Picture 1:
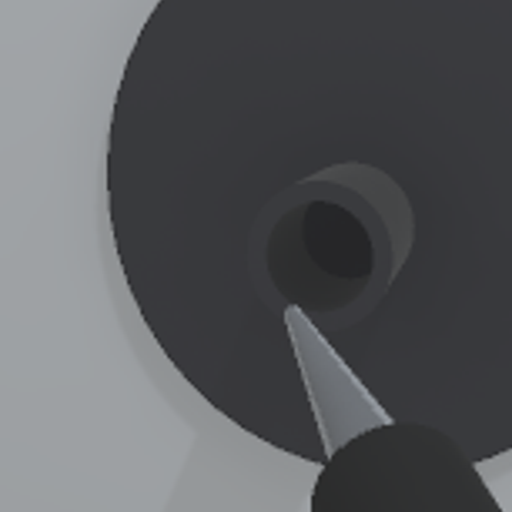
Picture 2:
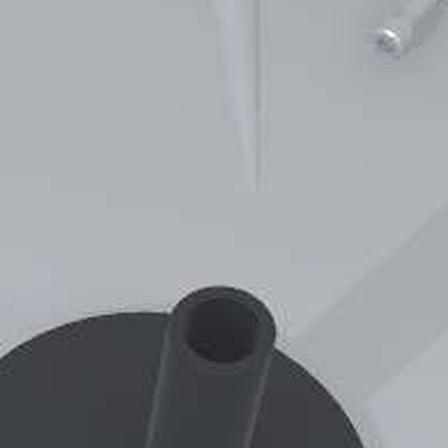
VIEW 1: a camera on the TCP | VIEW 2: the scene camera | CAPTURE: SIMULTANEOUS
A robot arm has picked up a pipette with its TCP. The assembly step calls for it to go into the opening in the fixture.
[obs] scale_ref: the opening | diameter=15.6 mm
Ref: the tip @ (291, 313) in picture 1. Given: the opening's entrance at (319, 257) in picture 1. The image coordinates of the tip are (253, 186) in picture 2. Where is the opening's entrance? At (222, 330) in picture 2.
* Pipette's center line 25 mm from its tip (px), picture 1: (336, 396)
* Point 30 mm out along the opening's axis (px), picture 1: (298, 277)
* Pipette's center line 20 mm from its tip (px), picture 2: (244, 91)
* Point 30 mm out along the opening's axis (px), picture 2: (241, 241)
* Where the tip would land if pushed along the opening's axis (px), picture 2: (225, 316)
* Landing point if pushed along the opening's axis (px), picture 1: (323, 280)

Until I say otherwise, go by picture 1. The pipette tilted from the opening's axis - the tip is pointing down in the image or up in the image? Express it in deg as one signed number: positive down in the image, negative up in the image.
-16

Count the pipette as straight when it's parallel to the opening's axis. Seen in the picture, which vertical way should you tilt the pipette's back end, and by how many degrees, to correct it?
Up, 16°

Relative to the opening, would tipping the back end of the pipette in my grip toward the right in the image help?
No

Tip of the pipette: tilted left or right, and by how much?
Left by 17°

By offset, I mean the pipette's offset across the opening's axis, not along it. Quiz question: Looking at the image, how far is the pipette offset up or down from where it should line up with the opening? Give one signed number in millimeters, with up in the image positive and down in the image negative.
-3 mm

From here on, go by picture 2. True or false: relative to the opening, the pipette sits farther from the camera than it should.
True

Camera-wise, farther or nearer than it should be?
Farther
